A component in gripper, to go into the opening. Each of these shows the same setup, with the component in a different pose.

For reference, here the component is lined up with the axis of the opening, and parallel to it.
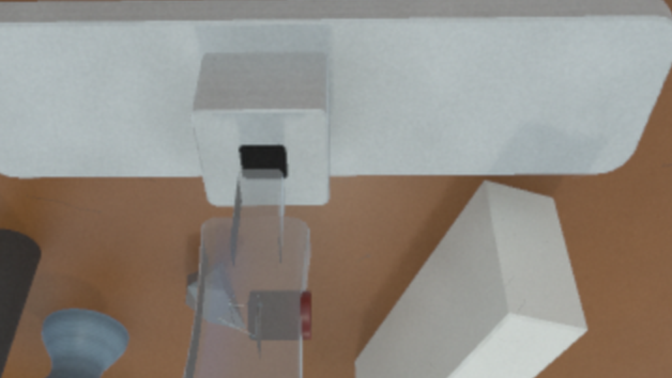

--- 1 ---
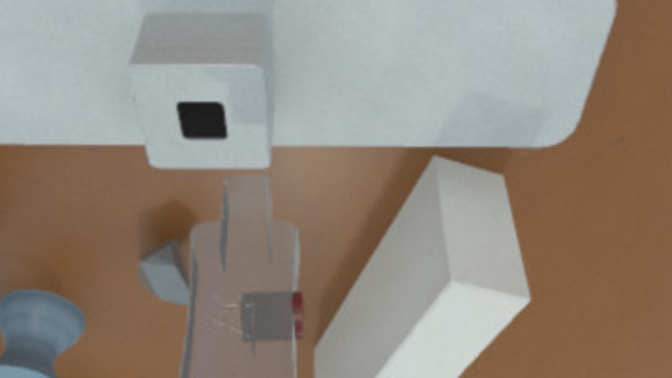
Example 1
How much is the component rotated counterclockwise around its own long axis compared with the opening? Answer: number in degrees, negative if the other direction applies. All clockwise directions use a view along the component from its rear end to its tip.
1
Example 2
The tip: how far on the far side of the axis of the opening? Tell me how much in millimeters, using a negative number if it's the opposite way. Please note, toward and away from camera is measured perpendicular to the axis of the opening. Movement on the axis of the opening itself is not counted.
4.2
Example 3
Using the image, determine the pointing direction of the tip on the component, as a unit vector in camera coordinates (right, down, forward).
[-0.03, -0.77, 0.64]

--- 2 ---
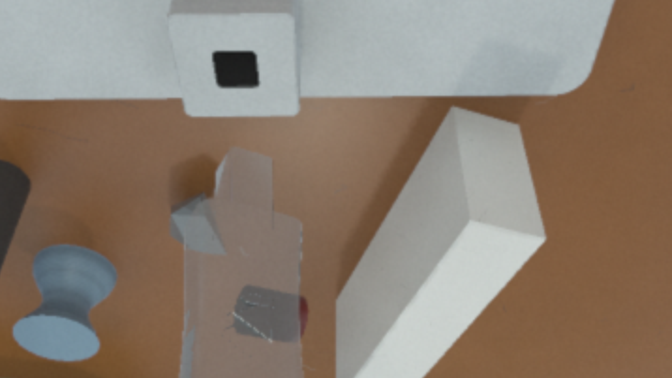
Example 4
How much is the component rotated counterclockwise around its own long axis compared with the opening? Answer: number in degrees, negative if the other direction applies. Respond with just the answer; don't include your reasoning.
-28
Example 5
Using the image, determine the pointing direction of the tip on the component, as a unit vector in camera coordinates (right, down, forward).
[-0.05, -0.85, 0.53]

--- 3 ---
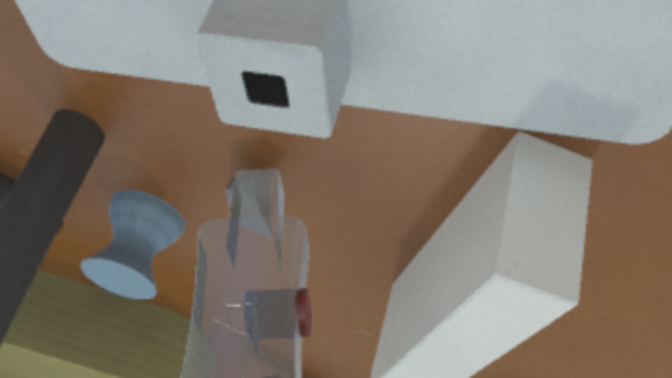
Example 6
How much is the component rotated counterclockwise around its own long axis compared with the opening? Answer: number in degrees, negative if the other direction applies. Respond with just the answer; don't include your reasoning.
2
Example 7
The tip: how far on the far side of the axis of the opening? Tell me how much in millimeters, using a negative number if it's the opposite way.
1.3
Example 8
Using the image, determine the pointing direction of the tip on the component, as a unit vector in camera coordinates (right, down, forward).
[0.01, -0.78, 0.62]

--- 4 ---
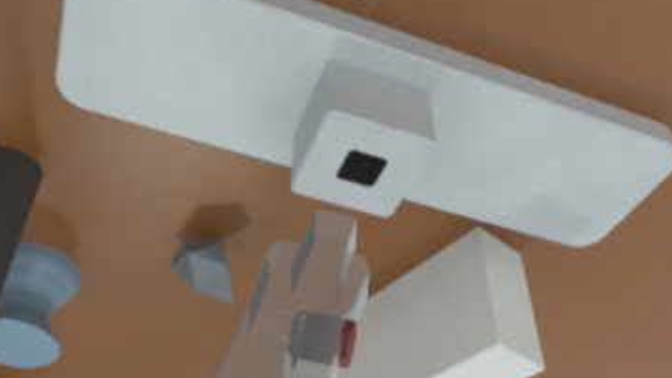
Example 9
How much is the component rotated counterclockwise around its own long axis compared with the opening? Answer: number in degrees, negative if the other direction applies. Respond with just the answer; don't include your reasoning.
22
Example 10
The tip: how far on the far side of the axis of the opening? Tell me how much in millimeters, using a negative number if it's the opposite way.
-2.2
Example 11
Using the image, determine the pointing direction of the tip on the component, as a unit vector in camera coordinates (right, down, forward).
[0.25, -0.63, 0.74]

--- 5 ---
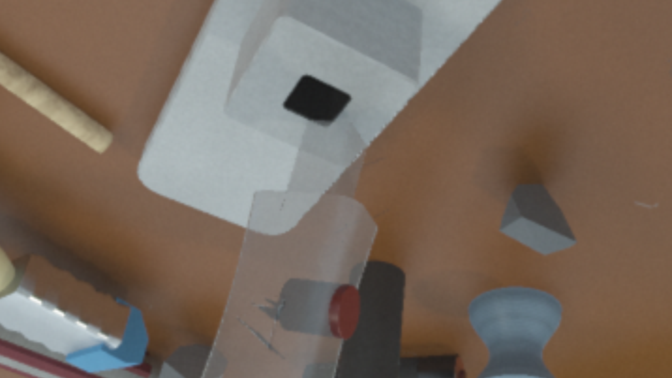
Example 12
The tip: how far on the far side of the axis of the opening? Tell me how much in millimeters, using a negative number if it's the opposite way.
1.7
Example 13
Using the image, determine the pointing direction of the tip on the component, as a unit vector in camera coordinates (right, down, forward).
[0.25, -0.92, 0.31]

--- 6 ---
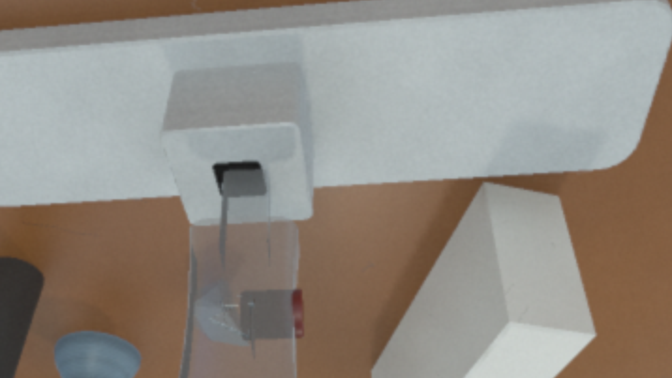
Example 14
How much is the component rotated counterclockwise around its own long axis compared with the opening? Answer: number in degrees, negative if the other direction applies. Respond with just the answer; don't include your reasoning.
-5
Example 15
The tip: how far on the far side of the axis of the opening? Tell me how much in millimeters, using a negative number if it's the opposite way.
0.8
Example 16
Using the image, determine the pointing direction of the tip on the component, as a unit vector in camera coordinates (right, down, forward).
[-0.03, -0.78, 0.62]
